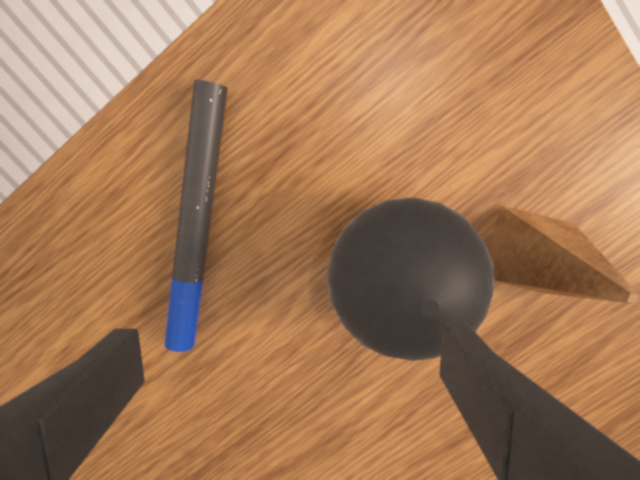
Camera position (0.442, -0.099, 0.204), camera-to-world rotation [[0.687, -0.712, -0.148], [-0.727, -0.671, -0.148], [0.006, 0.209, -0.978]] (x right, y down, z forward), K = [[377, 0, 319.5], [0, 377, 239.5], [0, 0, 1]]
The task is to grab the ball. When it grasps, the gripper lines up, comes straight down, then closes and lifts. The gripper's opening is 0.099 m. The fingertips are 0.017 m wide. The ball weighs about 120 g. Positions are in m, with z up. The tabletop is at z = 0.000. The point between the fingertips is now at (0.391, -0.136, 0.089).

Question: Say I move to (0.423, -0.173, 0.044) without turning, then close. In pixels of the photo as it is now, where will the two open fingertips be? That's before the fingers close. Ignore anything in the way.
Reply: (298, 309) and (517, 304)

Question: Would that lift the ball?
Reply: Yes.

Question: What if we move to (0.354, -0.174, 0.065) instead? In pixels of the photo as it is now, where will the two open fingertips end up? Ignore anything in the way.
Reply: (187, 441) and (421, 437)

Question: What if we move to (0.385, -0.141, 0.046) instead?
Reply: (187, 322) and (408, 318)

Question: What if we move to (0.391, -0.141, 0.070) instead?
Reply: (175, 339) and (433, 334)

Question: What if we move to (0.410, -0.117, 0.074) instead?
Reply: (151, 265) and (429, 259)
